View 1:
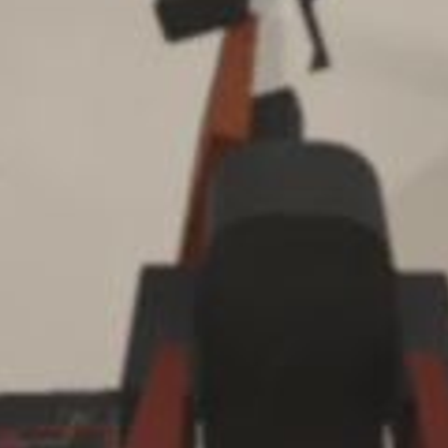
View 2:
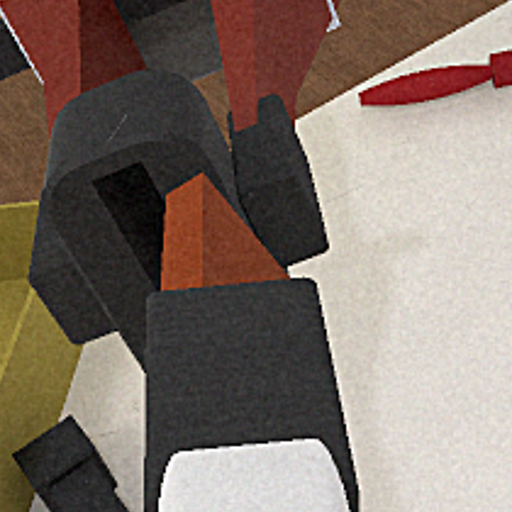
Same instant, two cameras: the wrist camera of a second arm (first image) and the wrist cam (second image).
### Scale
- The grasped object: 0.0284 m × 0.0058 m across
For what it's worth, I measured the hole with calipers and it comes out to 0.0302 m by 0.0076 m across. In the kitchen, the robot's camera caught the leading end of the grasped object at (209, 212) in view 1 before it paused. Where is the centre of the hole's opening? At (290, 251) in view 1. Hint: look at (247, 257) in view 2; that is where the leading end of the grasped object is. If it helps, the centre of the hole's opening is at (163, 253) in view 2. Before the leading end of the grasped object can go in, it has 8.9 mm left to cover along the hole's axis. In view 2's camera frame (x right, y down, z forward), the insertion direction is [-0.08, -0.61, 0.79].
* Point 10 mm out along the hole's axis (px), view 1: (289, 213)
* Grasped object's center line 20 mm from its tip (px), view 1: (218, 143)

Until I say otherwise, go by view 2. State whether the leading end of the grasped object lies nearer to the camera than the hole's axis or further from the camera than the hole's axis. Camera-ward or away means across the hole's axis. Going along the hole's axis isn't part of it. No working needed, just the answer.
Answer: Nearer

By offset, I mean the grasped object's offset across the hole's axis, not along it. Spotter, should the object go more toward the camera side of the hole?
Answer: No

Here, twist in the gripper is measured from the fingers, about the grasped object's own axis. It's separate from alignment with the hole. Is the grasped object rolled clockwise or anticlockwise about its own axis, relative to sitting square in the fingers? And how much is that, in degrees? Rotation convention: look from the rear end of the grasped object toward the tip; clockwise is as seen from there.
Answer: Anticlockwise, 31°

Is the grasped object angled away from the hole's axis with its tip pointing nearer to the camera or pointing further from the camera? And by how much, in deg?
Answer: Further, 1°

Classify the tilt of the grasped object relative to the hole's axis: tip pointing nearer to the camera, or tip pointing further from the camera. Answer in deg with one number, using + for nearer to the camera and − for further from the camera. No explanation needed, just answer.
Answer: -1
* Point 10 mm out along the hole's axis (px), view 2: (164, 296)

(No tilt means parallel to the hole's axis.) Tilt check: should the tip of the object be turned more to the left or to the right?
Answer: left

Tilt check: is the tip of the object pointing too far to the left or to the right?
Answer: right

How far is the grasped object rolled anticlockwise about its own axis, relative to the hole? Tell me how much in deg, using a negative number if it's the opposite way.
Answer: 12

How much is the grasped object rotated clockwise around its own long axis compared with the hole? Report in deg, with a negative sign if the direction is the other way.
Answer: -12

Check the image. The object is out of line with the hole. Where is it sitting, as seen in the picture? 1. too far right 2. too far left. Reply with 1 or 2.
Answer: 1

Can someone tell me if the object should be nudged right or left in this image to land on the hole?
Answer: It should be nudged left.
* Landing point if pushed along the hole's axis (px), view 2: (242, 220)
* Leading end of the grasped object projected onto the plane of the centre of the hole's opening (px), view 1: (206, 246)
